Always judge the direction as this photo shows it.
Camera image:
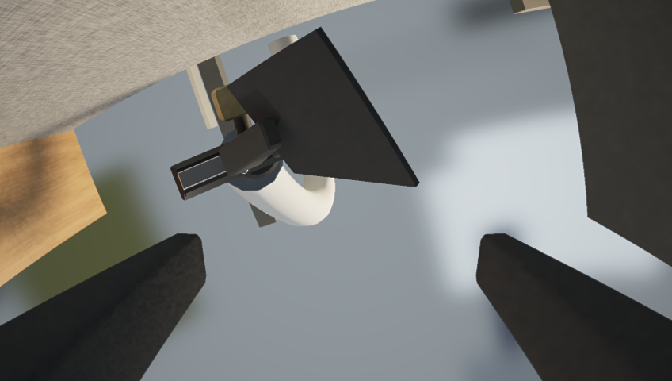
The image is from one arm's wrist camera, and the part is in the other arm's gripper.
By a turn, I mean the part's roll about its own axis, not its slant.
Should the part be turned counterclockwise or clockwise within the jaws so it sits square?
Clockwise
